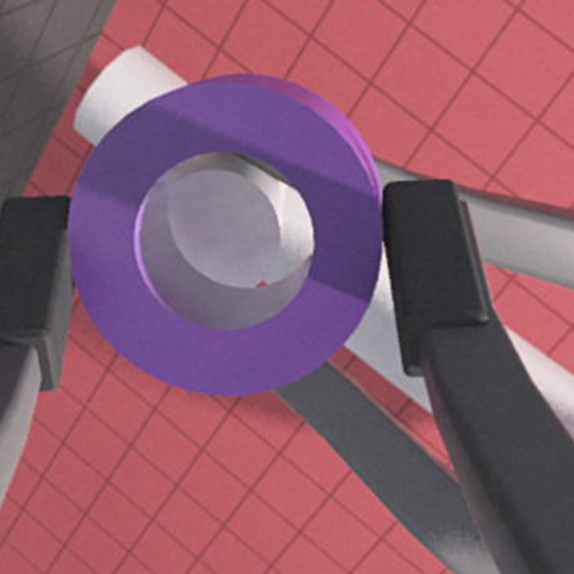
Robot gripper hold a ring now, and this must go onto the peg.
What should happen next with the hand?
Tilt the ring's tail end 3.4° right, pivoting on its leading end. Move the ring 4 mm left and 5 mm down in the image. Then slide it straight on.
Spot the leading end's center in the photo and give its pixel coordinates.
(245, 211)
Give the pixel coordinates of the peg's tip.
(214, 235)
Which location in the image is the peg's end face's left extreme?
(148, 235)
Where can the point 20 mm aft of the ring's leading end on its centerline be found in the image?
(223, 241)
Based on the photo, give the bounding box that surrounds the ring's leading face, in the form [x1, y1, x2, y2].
[110, 73, 382, 344]
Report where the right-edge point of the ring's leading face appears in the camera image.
(382, 213)
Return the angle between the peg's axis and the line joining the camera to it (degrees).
10.9°
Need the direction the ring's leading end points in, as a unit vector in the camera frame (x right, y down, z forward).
[0.10, -0.16, 0.98]
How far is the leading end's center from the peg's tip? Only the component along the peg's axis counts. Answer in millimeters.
Unclear when looking along the axis: probably 0 to 15 mm. A side view would help.
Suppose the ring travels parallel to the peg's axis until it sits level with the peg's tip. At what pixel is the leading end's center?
(248, 195)
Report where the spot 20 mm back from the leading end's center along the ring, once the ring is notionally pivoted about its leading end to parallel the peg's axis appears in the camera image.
(236, 246)
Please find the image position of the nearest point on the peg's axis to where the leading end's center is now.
(207, 253)
